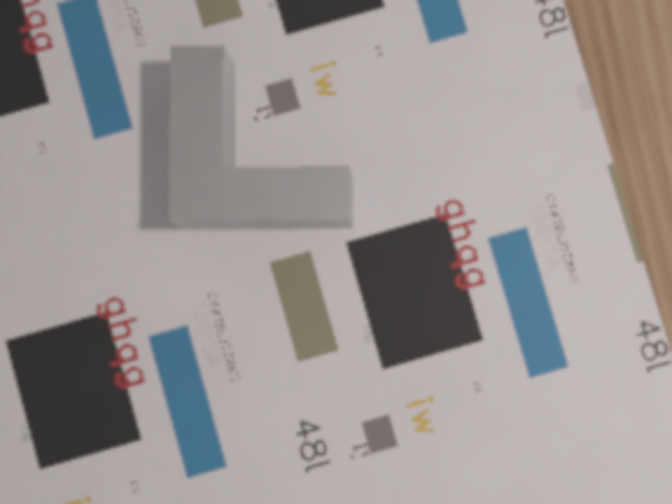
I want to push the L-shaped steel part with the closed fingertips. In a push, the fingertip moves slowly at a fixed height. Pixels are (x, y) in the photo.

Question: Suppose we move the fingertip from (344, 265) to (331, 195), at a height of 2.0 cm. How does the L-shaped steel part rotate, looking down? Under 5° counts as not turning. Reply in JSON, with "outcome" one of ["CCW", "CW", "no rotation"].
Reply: {"outcome": "CCW"}
